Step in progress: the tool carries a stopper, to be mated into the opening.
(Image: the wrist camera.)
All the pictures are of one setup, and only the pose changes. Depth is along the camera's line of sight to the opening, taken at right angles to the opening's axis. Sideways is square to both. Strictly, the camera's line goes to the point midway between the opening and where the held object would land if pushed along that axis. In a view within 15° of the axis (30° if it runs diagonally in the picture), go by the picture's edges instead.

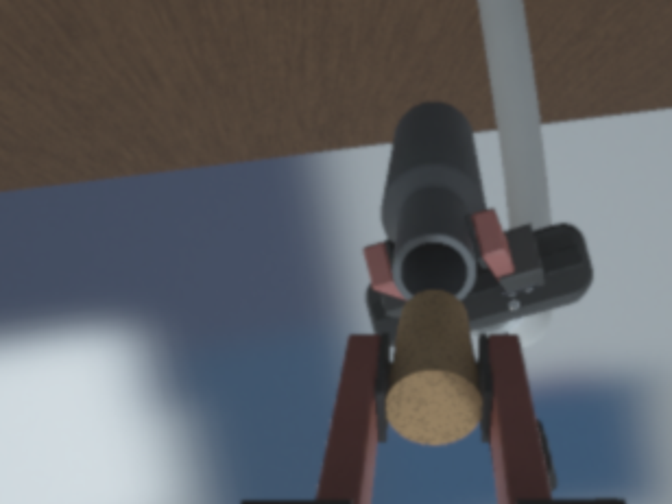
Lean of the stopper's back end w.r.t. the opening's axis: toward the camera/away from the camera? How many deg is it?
0.0 degrees
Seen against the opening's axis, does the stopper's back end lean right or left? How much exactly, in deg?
0.0 degrees
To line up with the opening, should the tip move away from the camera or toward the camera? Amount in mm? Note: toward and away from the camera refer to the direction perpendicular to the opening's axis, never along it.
0.0 mm
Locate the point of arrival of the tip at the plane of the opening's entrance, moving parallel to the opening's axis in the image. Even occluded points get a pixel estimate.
[434, 273]
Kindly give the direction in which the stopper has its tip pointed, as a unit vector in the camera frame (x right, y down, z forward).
[-0.01, -0.60, 0.80]

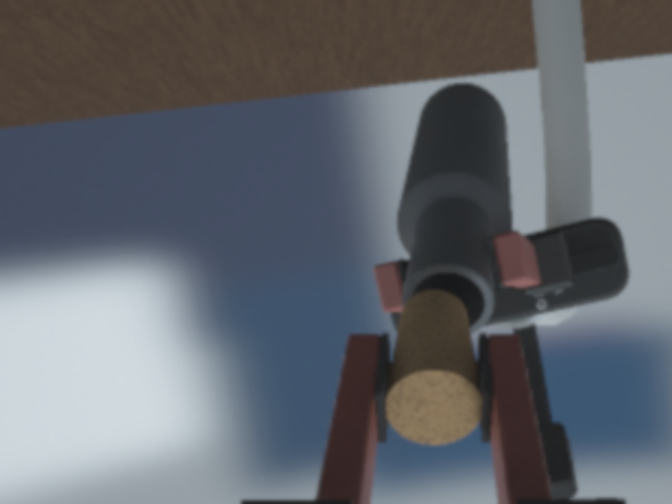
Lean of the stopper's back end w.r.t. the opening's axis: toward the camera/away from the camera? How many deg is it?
Toward, 5.5 degrees
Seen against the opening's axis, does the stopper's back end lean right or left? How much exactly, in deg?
Right, 3.4 degrees
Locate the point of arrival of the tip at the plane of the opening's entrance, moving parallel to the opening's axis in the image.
[435, 303]
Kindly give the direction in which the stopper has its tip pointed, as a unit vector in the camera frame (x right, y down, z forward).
[-0.01, -0.60, 0.80]

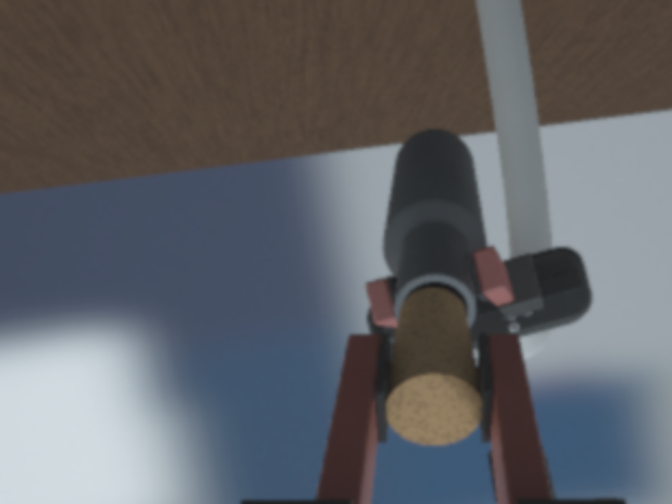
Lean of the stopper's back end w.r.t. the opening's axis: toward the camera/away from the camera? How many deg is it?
Away, 2.3 degrees
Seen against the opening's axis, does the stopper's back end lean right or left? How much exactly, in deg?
Right, 0.8 degrees
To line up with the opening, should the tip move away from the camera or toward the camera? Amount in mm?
Away, 11.9 mm
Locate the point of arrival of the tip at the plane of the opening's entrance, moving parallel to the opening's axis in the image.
[432, 276]
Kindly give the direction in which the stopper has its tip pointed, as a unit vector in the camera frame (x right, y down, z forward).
[-0.03, -0.63, 0.77]

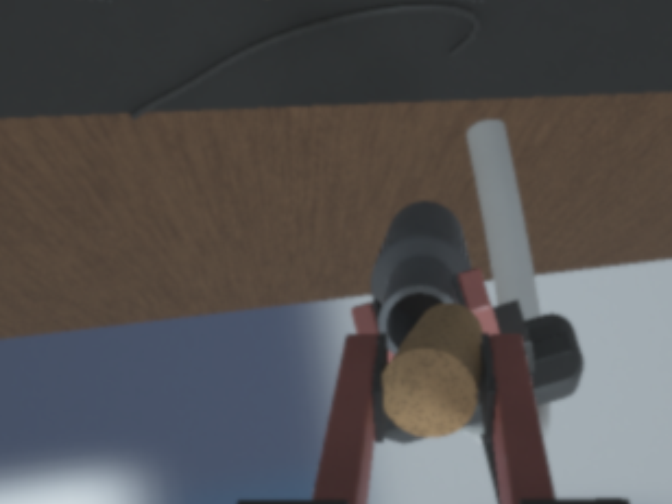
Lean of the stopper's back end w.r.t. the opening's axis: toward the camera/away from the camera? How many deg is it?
Away, 0.6 degrees
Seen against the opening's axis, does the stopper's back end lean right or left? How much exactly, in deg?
Left, 8.8 degrees
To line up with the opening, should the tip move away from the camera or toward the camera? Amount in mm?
Away, 4.5 mm
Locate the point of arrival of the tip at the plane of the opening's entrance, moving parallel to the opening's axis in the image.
[448, 311]
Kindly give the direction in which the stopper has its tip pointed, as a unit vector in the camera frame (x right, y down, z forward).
[0.14, -0.40, 0.90]

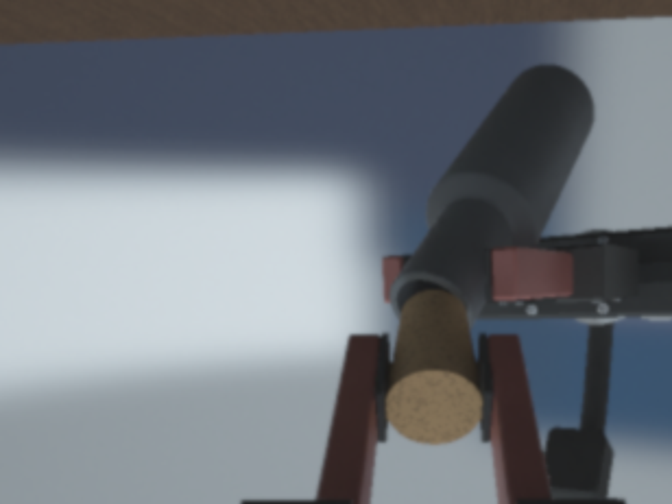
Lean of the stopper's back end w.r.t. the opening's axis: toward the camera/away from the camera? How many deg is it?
Toward, 19.2 degrees
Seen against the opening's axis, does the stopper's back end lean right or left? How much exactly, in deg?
Right, 15.4 degrees
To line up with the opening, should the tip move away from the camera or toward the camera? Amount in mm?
Away, 4.1 mm
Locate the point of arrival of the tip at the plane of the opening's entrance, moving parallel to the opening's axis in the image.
[442, 305]
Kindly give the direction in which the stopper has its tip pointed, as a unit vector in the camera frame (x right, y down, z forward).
[-0.01, -0.60, 0.80]

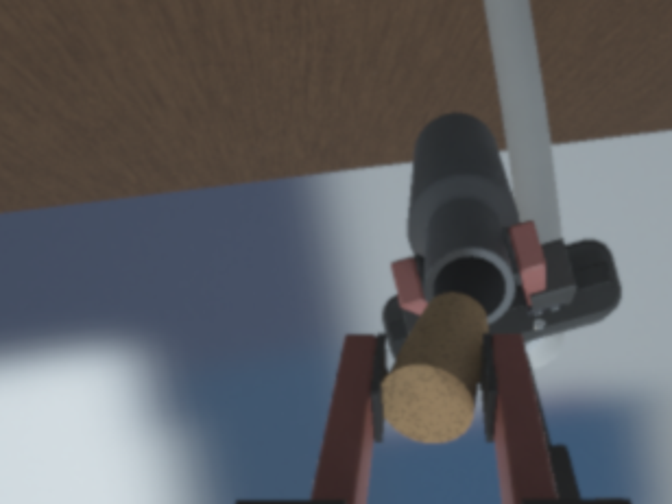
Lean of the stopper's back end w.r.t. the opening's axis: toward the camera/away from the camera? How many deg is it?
Toward, 1.7 degrees
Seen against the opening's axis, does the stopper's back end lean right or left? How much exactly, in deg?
Left, 11.4 degrees
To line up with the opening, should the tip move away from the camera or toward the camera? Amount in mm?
Toward, 3.8 mm
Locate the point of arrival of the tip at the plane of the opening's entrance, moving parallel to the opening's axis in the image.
[453, 303]
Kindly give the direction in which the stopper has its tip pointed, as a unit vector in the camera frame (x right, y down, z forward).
[0.19, -0.56, 0.81]

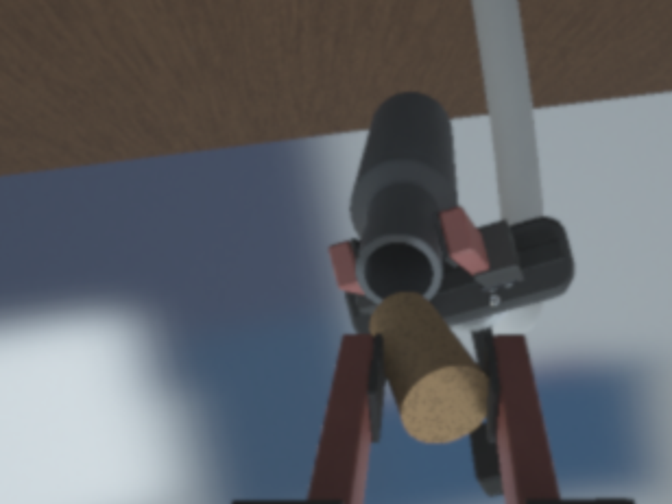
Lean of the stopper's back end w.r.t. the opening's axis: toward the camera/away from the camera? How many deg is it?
Toward, 3.9 degrees
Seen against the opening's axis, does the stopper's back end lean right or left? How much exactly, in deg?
Right, 17.7 degrees
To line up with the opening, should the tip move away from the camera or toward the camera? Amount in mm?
Toward, 1.5 mm
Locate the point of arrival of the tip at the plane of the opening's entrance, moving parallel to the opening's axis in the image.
[405, 279]
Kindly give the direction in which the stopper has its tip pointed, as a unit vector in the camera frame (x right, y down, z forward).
[-0.32, -0.56, 0.76]

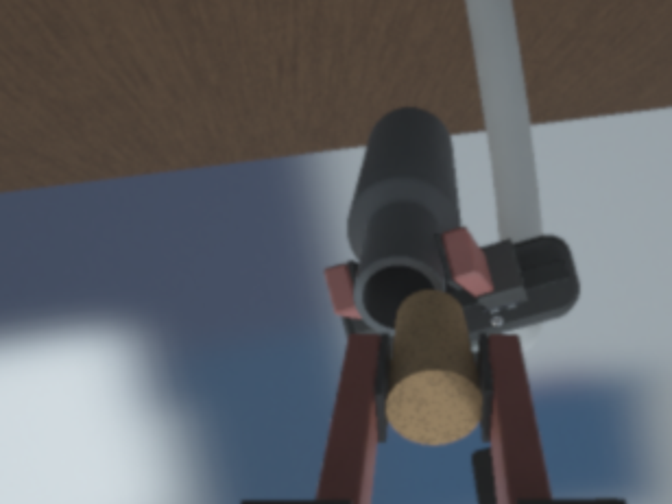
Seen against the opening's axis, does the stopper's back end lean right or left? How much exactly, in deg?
Right, 1.4 degrees
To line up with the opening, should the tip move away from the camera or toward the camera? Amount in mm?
Toward, 1.5 mm
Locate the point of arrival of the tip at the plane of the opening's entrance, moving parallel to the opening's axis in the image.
[430, 304]
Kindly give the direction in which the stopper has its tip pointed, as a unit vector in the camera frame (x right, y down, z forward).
[-0.04, -0.60, 0.80]
